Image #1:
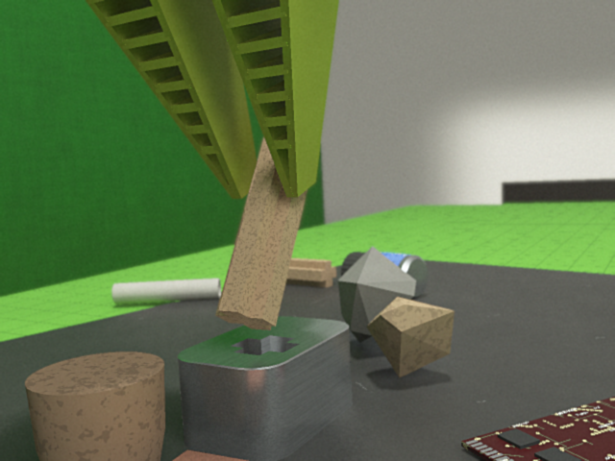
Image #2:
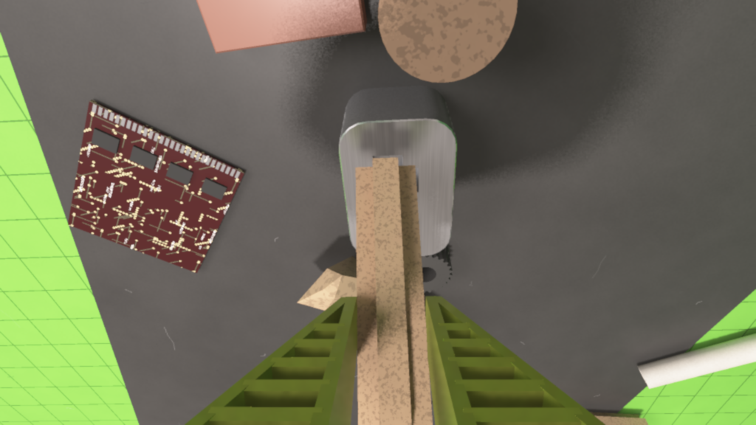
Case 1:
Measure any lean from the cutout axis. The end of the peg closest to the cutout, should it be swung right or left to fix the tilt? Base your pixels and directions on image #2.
It should be swung right.
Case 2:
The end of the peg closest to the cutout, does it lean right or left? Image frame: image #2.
It leans left.
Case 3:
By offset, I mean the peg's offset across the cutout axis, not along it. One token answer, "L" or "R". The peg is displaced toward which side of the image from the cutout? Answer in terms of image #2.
L
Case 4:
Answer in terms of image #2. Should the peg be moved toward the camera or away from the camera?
away from the camera
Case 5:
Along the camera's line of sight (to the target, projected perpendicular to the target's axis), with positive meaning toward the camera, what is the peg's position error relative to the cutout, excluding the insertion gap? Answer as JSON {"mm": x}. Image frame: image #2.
{"mm": 10}
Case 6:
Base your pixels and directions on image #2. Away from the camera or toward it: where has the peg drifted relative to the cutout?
Toward it
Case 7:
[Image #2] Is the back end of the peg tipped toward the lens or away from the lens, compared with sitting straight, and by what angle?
Away from the lens, 32°
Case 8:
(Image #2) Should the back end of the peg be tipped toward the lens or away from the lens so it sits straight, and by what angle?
Toward the lens, 32°
